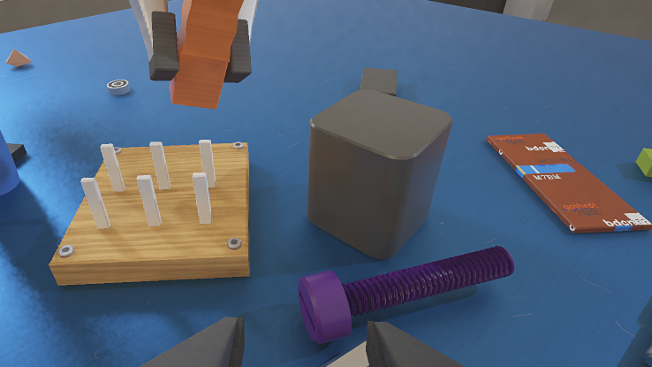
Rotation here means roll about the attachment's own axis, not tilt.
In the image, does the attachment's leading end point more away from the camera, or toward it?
away
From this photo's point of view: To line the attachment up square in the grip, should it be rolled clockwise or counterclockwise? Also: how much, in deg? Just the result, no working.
7.1° counterclockwise
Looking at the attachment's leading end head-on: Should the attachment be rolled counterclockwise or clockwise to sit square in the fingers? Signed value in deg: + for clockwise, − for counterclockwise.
+7.1
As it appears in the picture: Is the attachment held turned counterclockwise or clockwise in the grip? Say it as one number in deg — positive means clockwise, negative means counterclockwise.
+7.1
